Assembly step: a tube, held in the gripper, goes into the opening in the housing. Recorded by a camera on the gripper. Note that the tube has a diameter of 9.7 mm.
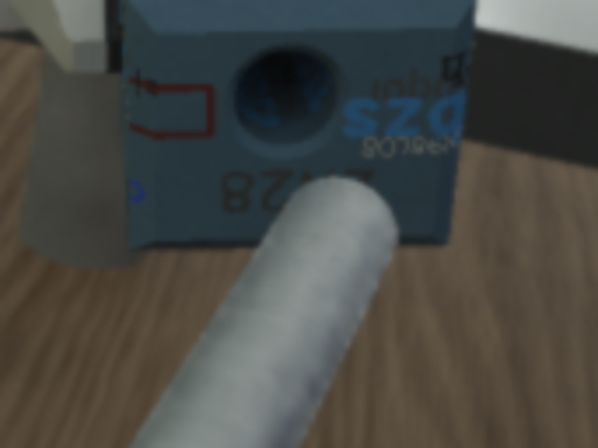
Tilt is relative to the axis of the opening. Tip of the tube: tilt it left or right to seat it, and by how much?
Left by 21°
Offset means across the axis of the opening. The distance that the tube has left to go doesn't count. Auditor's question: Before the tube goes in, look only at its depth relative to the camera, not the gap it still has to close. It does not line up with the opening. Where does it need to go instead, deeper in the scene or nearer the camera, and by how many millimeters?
Nearer the camera, 1 mm
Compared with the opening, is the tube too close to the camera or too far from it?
Too far
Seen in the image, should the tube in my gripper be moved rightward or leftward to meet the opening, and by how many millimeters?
Leftward, 1 mm
